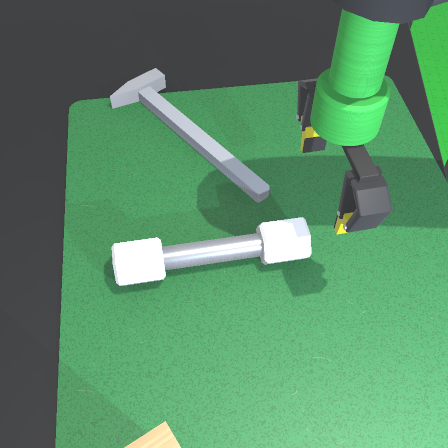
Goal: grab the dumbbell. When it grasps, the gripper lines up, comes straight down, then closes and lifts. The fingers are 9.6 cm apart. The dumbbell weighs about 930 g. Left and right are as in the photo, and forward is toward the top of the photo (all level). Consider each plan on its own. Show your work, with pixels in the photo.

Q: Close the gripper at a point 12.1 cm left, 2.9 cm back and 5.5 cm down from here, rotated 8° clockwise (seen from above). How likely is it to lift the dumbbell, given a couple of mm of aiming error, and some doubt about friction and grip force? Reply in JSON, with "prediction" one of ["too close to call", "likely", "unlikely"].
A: Open fingertips: [201, 206] and [205, 284]
Their height above the table: 2.8 cm
Way in: clear.
The fingers overlap it by 0.5 cm from their tips.
They meet a corner or a slope.
That's too steep for friction to hold.
Answer: {"prediction": "unlikely"}

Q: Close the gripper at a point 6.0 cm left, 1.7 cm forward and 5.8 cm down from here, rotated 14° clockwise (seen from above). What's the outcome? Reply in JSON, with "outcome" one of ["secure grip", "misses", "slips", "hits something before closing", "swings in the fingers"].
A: Open fingertips: [262, 247] and [261, 177]
Their height above the table: 2.5 cm
Way in: a finger hits the dumbbell at [274, 239].
Answer: {"outcome": "hits something before closing"}

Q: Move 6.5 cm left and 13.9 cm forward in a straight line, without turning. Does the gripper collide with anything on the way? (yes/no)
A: Path of the gripper's tip: [328, 186] to [255, 93]
Height above the table: 8.3 cm to 8.3 cm
Nothing is in the way.
Answer: no
